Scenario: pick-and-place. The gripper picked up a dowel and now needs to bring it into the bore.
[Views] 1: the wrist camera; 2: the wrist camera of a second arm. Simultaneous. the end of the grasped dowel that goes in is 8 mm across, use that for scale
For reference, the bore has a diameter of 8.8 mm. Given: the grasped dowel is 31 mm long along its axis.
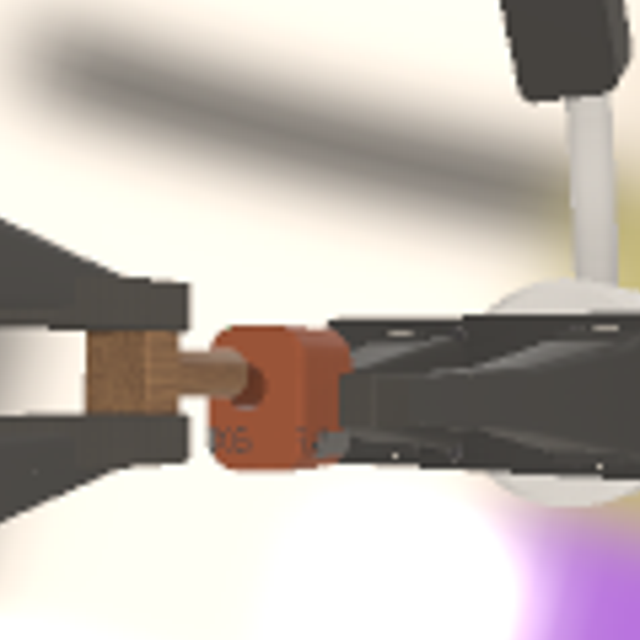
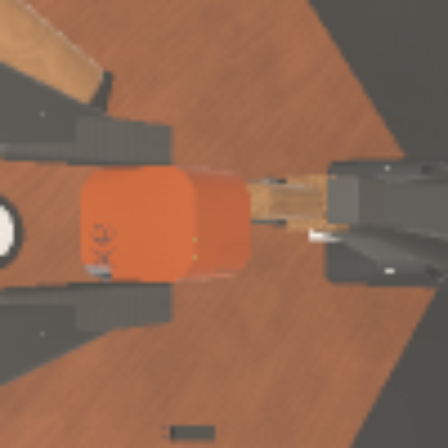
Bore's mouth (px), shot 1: [245, 386]
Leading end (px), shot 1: [228, 373]
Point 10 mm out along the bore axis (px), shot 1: [215, 387]
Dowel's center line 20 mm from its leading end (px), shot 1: [159, 372]
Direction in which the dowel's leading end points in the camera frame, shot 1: [0.58, -0.01, 0.81]
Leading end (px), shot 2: [255, 200]
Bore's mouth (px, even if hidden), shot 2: [204, 230]
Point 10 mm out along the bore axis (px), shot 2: [232, 229]
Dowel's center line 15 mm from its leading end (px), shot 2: [291, 202]
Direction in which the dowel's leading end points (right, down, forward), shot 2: [-0.60, 0.00, -0.80]
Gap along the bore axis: 15.1 mm
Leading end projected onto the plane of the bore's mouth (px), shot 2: [214, 199]
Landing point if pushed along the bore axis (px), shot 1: [274, 373]
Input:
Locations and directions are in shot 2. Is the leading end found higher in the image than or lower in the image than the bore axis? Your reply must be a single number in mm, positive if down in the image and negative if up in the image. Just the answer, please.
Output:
-6.1
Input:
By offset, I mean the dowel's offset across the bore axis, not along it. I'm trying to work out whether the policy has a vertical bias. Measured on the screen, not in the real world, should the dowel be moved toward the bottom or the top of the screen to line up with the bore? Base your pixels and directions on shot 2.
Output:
Bottom
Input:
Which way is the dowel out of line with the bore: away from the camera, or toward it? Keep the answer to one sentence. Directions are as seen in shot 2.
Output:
It is out of line toward the camera.
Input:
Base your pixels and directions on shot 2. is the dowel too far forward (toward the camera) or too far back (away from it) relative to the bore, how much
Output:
too far forward, 2.4 mm
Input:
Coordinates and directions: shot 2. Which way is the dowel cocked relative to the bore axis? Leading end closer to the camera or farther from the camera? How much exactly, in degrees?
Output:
0°
